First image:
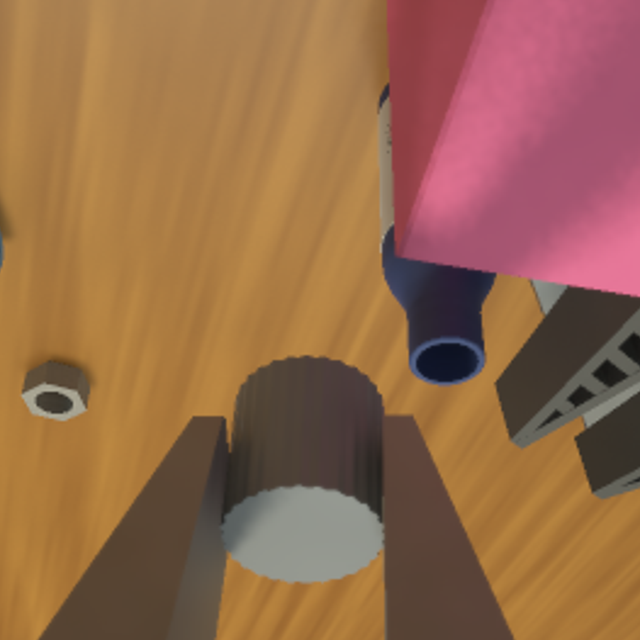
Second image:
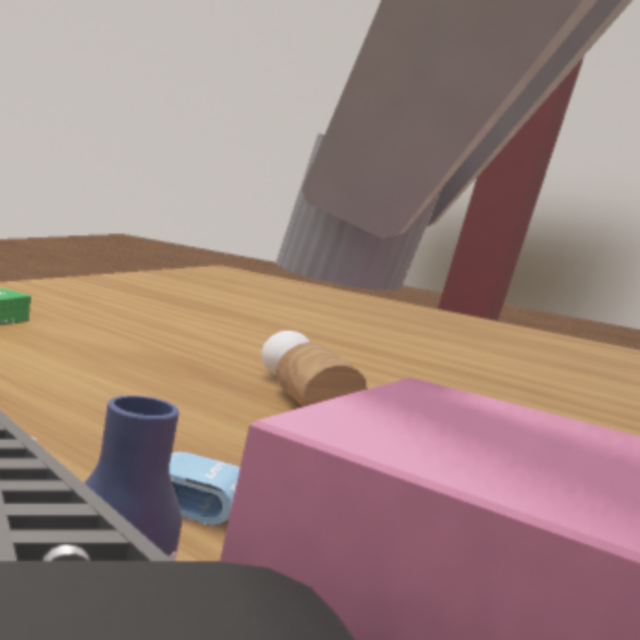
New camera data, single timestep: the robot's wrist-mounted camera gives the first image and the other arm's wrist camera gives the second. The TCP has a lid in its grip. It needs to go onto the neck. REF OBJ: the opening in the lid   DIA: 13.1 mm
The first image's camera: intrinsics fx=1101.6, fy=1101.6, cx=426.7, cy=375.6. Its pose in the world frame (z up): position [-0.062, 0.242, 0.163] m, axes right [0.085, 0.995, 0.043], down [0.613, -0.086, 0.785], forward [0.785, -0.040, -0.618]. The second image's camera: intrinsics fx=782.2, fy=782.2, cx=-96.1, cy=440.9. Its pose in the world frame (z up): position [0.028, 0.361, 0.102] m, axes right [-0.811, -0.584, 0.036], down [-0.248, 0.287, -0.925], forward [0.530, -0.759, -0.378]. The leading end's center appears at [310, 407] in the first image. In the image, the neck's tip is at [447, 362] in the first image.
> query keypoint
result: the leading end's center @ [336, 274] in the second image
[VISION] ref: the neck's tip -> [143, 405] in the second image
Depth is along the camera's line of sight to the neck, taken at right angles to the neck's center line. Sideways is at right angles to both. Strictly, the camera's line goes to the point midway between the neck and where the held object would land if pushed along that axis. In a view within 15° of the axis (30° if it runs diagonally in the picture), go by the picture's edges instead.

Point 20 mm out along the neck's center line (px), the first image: [455, 475]
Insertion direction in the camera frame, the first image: [-0.04, -0.79, 0.62]
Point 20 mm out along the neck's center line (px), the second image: [162, 283]
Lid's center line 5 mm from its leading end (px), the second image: [348, 241]
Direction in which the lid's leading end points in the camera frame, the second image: [-0.12, 0.89, 0.43]
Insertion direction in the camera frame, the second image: [-0.04, 0.93, 0.38]
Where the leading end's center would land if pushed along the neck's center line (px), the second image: [304, 409]
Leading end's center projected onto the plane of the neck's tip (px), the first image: [313, 274]
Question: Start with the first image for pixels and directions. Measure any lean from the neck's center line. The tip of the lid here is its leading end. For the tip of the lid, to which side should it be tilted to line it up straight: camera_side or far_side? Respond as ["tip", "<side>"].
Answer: ["tip", "camera_side"]
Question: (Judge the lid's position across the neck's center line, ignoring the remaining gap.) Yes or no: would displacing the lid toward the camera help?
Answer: No
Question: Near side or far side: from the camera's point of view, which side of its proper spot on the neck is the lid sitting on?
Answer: Near side
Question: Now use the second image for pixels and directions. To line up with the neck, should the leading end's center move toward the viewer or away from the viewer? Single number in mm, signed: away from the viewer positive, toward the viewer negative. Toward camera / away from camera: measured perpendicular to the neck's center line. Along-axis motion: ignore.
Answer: -11.8
